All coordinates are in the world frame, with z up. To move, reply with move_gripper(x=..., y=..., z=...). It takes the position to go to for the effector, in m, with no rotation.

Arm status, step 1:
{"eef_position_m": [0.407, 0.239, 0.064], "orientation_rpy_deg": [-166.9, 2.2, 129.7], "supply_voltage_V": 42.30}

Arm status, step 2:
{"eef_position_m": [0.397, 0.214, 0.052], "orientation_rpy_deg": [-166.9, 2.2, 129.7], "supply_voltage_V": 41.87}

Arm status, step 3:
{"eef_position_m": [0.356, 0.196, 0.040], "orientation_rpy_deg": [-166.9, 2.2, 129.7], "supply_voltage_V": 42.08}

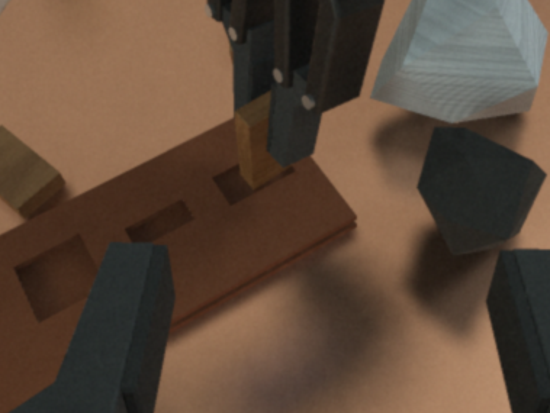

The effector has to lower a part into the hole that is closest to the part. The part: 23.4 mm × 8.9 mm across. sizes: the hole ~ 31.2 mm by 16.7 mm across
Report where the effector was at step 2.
[0.397, 0.214, 0.052]
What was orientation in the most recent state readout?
[-166.9, 2.2, 129.7]
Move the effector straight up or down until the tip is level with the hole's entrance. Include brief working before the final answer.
Now at [0.356, 0.196, 0.040]
Move by [0.000, 0.000, -0.008]
x: 0.356 + 0.000 = 0.356
y: 0.196 + 0.000 = 0.196
z: 0.040 - 0.008 = 0.032
Answer: move_gripper(x=0.356, y=0.196, z=0.032)
